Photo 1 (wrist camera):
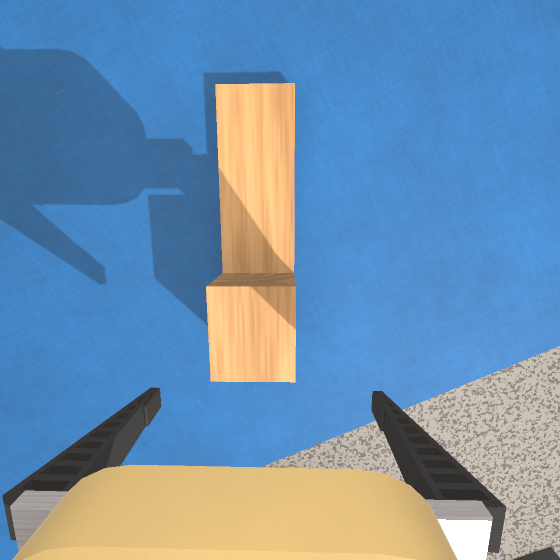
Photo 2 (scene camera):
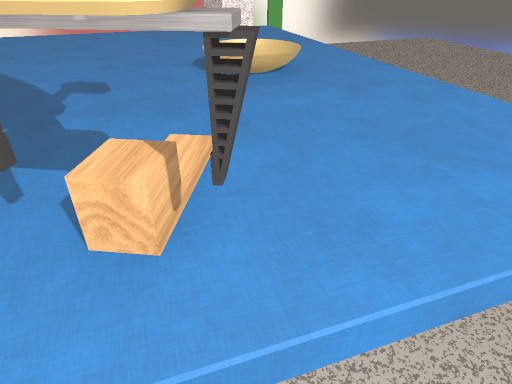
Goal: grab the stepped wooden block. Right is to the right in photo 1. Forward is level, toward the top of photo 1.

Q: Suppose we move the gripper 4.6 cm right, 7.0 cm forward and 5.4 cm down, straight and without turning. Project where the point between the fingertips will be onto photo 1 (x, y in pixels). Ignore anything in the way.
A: (343, 249)

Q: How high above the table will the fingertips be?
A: 0.3 cm

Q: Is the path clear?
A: No.

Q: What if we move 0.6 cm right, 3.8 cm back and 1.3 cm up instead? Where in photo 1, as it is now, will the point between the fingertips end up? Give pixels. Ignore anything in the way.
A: (276, 486)

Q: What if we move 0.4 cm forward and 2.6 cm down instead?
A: (268, 368)

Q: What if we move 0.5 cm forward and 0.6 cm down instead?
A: (266, 383)

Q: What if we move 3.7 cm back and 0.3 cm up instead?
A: (265, 468)

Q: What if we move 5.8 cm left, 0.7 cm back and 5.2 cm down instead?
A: (185, 363)

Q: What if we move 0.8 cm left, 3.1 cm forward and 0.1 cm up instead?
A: (248, 340)
